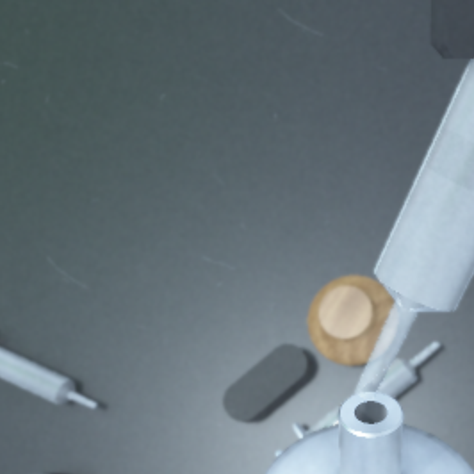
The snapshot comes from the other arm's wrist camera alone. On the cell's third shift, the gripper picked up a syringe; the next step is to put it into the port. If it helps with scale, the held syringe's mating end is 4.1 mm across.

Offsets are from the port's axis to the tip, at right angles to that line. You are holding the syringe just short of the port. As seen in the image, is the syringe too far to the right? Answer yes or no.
No
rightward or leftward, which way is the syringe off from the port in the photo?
leftward
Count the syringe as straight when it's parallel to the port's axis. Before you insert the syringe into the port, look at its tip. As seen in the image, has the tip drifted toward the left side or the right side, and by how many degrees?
The left side, 24 degrees
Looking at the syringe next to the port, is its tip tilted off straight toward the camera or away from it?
Its tip is tilted off toward the camera.
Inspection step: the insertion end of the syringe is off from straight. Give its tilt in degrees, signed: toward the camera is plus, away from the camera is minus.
16°
